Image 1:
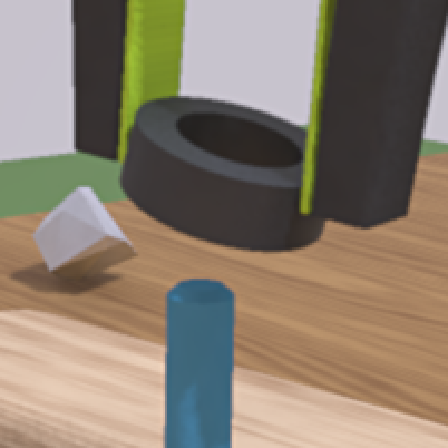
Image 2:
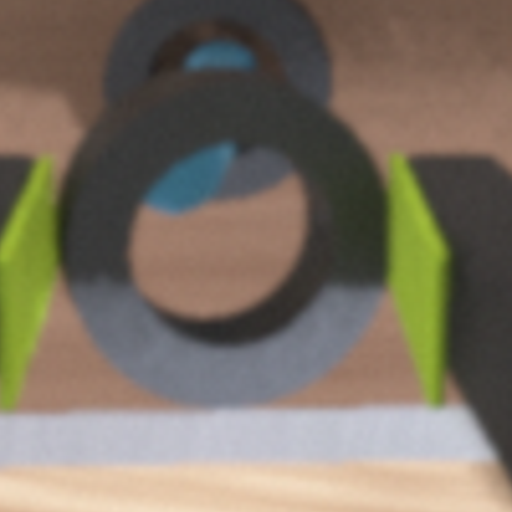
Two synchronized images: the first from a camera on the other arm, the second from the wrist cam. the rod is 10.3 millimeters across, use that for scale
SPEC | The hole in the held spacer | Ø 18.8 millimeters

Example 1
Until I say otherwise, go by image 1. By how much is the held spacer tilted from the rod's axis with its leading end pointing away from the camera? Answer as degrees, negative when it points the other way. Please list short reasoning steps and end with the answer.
If it were straight, the held spacer would be seen about 78° from end-on
It's seen about 68° from end-on
Its tail end leans 78 - 68 = 10° closer to the camera, so its leading end points farther from the camera
=> 10
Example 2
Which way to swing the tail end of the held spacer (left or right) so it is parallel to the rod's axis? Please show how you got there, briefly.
Leading end at (221, 203)
10 mm back along its center line: (239, 141)
If it were straight, that would be at (223, 135)
The difference has a component of 16.2 px right
At about 7.02 px/mm, that's 16.2 / 7.02 = 2.3 mm
Its tail end leans asin(2.3 / 10) = 13° that way, so its leading end points left
=> left
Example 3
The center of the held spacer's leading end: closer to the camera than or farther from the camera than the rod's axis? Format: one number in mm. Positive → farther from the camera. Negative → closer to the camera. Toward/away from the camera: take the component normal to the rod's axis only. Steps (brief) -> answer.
Image 1: leading end at (221, 203), rod at (201, 284)
Image 2: leading end at (210, 221), rod at (172, 169)
Let g be the gap along the axis, d the offset away from image 1's camera, and s the offset to the right in image 1
s ≈ 2.8 mm
In image 1 it looks 11.7 mm out along the axis: 0.97 g + 0.25 d = 11.7
In image 2 it looks 5.6 mm across the axis (right is positive): -0.91 d + 0.42 s = 5.6
Solving: g = 13.3 mm, d = -4.9 mm
=> -4.9
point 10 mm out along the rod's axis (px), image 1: (202, 218)
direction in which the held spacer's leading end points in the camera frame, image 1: [-0.26, 0.89, 0.37]
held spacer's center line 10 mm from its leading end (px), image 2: (233, 247)
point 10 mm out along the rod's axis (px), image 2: (161, 189)
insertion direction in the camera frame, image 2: [0.06, -0.14, 0.99]
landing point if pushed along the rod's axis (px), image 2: (222, 191)
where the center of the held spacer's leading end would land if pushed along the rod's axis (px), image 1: (219, 293)
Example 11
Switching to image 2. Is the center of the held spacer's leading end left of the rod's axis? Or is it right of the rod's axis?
right
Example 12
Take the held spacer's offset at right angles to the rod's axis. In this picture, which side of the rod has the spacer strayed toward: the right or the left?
It has strayed toward the right.
